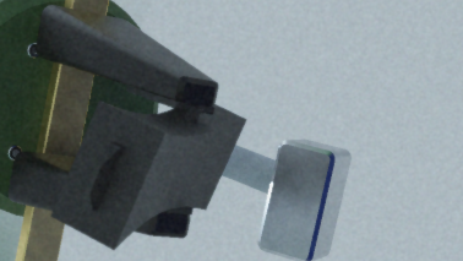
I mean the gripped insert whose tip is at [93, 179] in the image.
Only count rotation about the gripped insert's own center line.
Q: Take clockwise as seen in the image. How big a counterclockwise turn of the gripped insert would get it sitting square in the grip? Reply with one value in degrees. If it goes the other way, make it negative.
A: 12
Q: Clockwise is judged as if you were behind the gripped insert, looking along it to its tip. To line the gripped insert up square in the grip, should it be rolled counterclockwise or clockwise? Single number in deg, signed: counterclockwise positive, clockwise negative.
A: -12
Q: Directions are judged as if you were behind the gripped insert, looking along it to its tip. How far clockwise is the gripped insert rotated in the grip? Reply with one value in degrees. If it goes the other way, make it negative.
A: -12
